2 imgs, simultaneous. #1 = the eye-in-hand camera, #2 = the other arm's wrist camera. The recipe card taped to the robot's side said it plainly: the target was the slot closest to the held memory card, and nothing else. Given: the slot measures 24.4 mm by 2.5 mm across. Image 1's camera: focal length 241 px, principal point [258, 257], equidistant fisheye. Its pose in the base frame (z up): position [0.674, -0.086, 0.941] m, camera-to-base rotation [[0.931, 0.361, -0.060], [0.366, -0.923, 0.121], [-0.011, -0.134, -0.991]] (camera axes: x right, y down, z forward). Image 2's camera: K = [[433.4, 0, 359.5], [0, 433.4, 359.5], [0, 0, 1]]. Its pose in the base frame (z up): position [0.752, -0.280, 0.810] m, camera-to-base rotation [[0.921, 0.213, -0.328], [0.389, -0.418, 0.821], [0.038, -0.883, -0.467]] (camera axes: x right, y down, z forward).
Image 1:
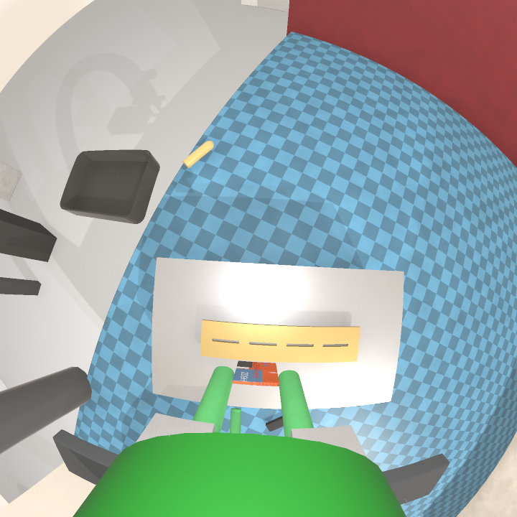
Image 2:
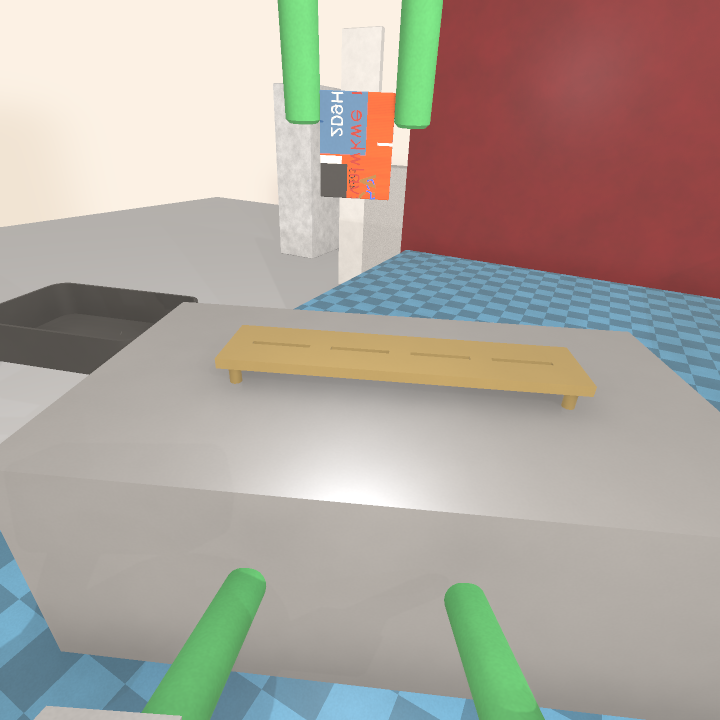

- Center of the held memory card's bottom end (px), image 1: [256, 363]
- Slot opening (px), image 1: [262, 343]
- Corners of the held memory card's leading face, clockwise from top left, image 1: [238, 360], [275, 362], [275, 365], [238, 363]
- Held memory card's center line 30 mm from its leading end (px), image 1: [255, 382]
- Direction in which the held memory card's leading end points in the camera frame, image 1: [0.01, 0.09, 1.00]
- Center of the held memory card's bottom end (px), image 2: [354, 198]
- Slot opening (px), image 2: [359, 350]
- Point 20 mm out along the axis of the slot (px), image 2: [361, 304]
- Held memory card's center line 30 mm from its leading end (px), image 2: [357, 98]
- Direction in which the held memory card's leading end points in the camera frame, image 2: [-0.04, 0.86, 0.51]
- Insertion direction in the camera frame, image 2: [-0.04, 0.88, 0.47]
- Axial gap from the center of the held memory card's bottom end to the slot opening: 0.060 m
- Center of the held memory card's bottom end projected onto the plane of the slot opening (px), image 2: [350, 349]
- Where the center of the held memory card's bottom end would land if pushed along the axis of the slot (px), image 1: [258, 343]
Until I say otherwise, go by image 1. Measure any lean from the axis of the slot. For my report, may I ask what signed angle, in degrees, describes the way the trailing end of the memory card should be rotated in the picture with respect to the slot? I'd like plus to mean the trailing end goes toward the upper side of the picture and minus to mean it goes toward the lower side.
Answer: +2°
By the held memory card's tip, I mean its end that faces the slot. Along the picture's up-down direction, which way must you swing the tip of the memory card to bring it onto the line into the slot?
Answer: Downward
